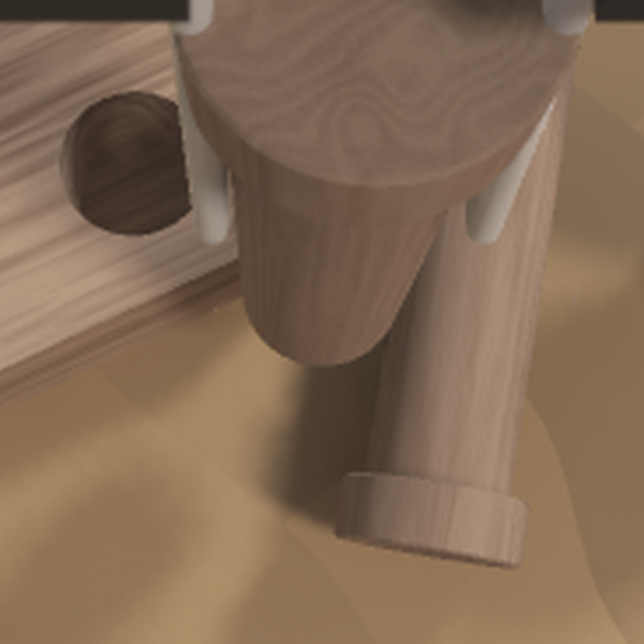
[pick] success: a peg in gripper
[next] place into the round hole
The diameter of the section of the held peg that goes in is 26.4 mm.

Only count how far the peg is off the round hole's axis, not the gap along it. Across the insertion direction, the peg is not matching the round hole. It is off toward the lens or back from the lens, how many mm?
Toward the lens, 28.8 mm.
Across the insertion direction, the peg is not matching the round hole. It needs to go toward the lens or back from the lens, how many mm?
Back from the lens, 28.8 mm.
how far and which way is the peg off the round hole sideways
29.1 mm right
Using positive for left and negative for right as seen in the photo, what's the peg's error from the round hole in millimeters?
-29.1 mm
